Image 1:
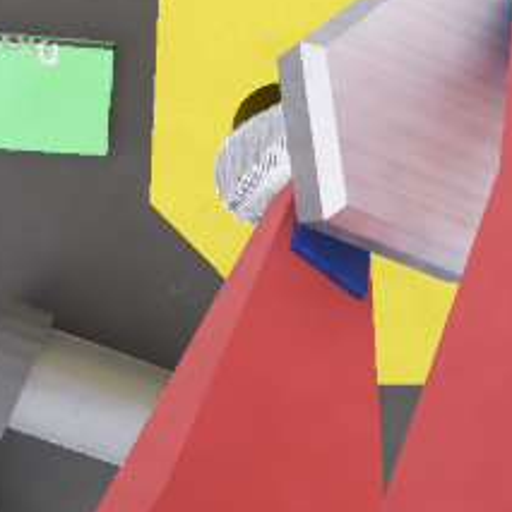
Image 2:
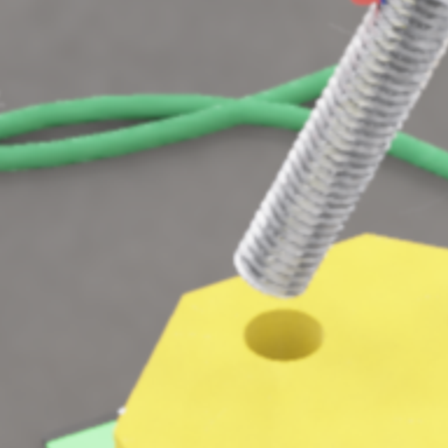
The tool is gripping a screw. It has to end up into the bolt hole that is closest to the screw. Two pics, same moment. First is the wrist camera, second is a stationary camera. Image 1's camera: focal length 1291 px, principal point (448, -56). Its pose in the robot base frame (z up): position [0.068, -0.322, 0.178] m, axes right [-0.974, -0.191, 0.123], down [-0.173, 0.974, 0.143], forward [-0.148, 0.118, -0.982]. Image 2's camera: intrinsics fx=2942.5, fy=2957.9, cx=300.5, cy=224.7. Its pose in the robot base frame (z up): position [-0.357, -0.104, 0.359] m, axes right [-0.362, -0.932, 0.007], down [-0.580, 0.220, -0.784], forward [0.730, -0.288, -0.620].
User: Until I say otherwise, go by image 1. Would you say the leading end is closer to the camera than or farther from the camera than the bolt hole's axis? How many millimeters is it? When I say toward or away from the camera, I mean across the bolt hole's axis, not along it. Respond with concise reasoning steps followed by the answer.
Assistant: Image 1: leading end at (265, 171), bolt hole at (284, 132)
Image 2: leading end at (270, 273), bolt hole at (284, 334)
Let g be the gap along the axis, d the offset away from image 1's camera, and s the offset to the right in image 1
s ≈ -2.6 mm
In image 1 it looks 5.7 mm out along the axis: 0.28 g + 0.96 d + 0.02 s = 5.7
In image 2 it looks 11.9 mm out along the axis: 0.76 g - 0.32 d - 0.56 s = 11.9
Solving: g = 14.5 mm, d = 1.8 mm
Answer: 1.8 mm farther
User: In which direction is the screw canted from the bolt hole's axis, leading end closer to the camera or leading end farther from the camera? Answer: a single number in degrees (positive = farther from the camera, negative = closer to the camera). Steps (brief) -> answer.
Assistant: Leading end at (265, 171)
50 mm back along its center line: (347, 145)
If it were straight, that would be at (258, 317)
The difference has a component of 158.1 px closer to the camera
At about 8.73 px/mm, that's 158.1 / 8.73 = 18.1 mm
Its tail end leans asin(18.1 / 50) = 21° that way, so its leading end points farther from the camera
Answer: 21
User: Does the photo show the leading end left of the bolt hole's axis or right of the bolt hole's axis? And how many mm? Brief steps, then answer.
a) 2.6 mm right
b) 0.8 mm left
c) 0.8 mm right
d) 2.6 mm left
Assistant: Leading end at (265, 171), bolt hole at (284, 132)
Gap along the axis ≈ 14.5 mm
Pushed straight in, it lands at (267, 142)
Its miss has a component of 16.4 px left
Scale that way ≈ 6.41 px/mm
Offset = 16.4 / 6.41 = 2.6 mm
Answer: d
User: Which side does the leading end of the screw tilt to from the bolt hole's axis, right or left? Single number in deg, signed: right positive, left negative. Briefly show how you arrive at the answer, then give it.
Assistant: Leading end at (265, 171)
50 mm back along its center line: (347, 145)
If it were straight, that would be at (258, 317)
The difference has a component of 84.9 px right
At about 9.2 px/mm, that's 84.9 / 9.2 = 9.2 mm
Its tail end leans asin(9.2 / 50) = 11° that way, so its leading end points left
Answer: -11
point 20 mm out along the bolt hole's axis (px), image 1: (283, 172)
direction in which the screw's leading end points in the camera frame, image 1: [-0.31, 0.22, 0.92]
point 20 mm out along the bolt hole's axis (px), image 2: (284, 256)
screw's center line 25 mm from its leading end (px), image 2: (323, 179)
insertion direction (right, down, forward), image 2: [-0.01, 0.78, 0.62]
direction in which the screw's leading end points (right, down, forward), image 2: [-0.41, 0.73, 0.55]
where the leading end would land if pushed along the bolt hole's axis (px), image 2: (270, 330)
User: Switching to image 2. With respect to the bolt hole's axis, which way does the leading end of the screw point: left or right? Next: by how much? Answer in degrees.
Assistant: 24° left
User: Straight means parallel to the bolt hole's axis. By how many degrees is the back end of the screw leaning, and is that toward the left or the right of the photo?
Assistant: 24°, toward the right.
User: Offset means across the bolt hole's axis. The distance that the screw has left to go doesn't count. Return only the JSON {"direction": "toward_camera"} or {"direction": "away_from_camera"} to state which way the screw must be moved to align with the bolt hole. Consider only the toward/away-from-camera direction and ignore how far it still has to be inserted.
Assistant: {"direction": "toward_camera"}
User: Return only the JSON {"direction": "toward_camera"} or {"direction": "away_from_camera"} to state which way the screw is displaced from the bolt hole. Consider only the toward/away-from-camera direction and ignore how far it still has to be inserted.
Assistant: {"direction": "away_from_camera"}
